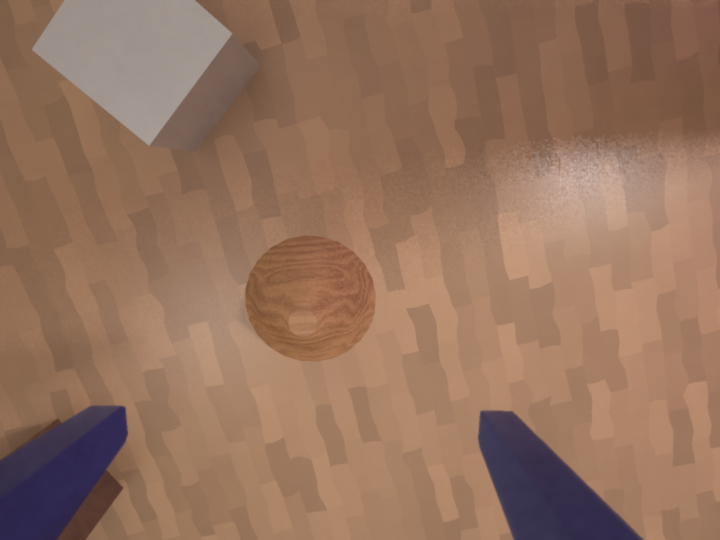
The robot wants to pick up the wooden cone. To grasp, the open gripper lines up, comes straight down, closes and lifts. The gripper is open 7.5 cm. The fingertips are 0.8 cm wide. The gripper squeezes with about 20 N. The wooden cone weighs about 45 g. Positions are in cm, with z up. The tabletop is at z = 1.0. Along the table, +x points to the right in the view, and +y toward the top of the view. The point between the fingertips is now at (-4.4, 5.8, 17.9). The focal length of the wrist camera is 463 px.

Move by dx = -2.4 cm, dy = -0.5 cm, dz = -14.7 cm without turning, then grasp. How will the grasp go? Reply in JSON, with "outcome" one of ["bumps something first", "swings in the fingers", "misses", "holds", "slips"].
{"outcome": "slips"}
